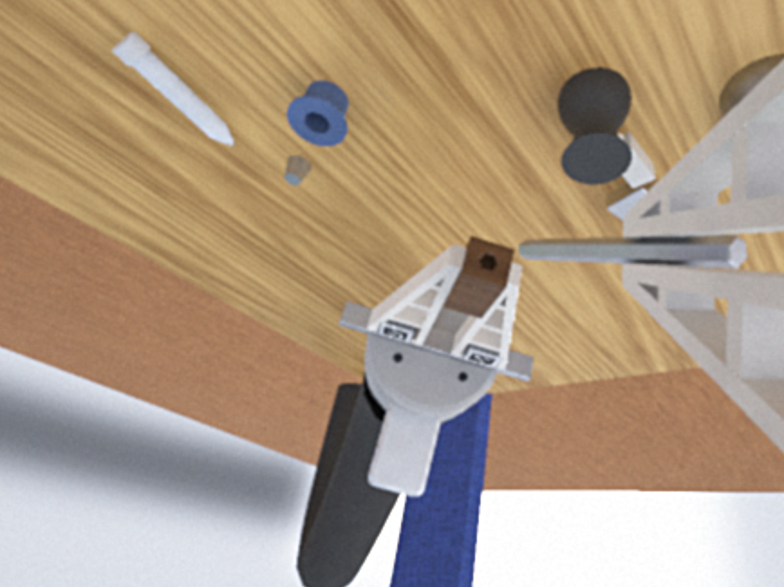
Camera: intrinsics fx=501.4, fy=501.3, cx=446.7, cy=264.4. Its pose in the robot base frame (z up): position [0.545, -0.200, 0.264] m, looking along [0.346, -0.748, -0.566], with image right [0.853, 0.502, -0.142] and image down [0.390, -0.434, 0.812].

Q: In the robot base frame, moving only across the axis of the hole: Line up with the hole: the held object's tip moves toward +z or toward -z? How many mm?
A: -z, 4.5 mm
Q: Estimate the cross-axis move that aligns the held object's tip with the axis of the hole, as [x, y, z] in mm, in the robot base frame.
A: [-5.8, -1.2, -4.5]
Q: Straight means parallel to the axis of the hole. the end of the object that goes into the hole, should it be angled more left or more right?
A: right
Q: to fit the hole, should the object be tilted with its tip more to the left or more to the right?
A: right
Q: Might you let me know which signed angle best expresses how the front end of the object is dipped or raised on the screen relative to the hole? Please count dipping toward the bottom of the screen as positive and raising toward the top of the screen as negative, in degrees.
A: -24°
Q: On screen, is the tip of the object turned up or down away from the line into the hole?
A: up
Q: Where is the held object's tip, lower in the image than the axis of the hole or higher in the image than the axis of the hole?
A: Lower
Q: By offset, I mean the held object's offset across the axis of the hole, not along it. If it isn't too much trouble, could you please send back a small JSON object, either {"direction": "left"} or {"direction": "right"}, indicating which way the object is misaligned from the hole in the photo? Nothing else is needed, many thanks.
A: {"direction": "right"}
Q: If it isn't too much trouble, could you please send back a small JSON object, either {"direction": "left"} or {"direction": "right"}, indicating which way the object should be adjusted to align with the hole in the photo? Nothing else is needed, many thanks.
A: {"direction": "left"}
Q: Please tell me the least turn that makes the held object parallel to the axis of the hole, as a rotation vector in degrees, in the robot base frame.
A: [-19, -10, 21]
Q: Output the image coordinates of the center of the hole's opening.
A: [488, 261]
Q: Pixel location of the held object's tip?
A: [525, 249]
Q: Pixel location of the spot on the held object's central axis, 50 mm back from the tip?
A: [672, 250]
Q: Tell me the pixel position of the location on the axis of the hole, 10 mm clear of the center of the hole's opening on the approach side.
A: [497, 247]
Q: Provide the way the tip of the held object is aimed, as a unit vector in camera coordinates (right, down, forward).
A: [-0.44, -0.03, 0.90]
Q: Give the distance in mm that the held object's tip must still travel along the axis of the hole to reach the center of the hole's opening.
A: 21.2 mm
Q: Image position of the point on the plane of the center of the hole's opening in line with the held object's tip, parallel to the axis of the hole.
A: [504, 277]
